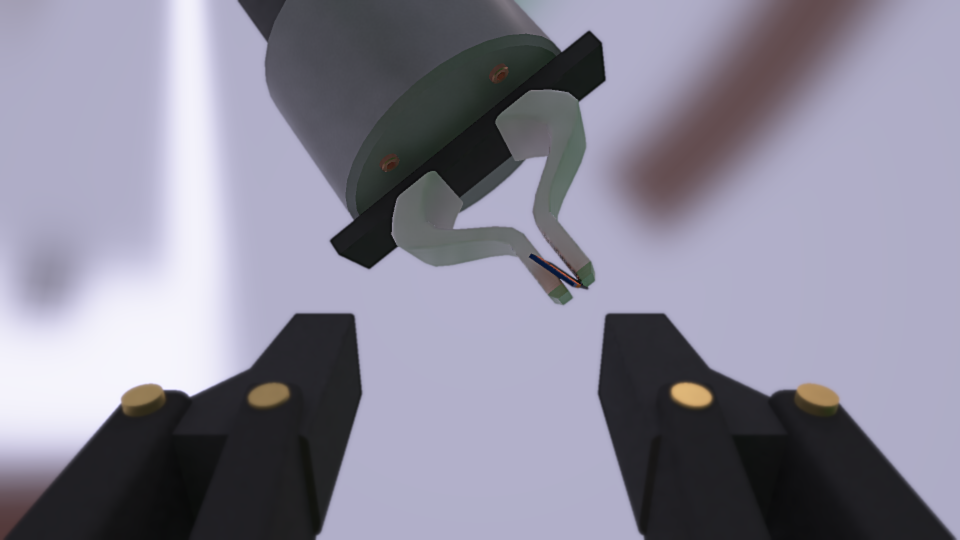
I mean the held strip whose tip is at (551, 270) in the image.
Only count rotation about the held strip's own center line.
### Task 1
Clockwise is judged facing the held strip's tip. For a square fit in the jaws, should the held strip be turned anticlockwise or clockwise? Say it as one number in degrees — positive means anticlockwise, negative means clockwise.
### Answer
-17
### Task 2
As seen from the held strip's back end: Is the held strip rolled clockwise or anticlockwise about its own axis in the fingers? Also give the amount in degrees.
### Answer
clockwise, 17°
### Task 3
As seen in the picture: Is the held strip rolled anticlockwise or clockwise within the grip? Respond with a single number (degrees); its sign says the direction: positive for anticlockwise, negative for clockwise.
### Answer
17
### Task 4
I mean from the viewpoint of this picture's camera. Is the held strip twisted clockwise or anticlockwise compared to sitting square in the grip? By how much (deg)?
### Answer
anticlockwise, 17°
